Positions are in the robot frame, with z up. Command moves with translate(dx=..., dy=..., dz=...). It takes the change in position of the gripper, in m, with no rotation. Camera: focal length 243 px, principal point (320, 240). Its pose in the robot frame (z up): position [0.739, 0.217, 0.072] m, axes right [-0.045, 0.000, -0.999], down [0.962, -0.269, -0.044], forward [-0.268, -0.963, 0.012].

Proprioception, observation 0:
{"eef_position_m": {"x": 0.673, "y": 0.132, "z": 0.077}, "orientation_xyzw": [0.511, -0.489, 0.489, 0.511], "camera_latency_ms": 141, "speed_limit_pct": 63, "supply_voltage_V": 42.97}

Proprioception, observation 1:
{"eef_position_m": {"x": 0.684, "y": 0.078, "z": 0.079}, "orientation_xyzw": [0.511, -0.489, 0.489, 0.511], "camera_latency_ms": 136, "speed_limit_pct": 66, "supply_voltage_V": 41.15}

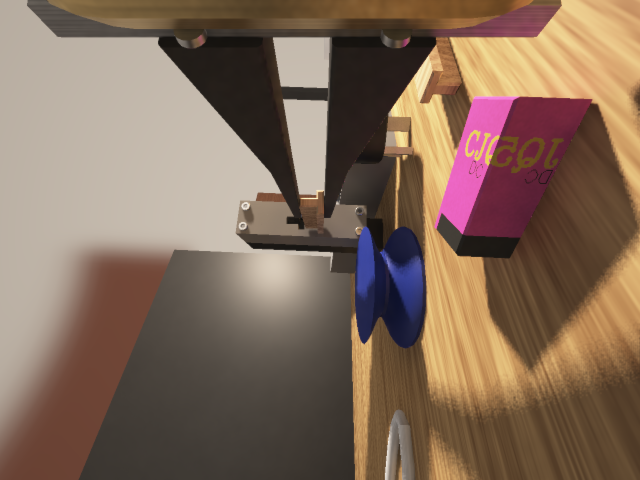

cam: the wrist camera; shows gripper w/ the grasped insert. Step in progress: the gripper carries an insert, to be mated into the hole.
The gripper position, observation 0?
{"x": 0.673, "y": 0.132, "z": 0.077}
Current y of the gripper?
0.078
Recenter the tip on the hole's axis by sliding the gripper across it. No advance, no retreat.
translate(dx=-0.004, dy=0.000, dz=0.015)
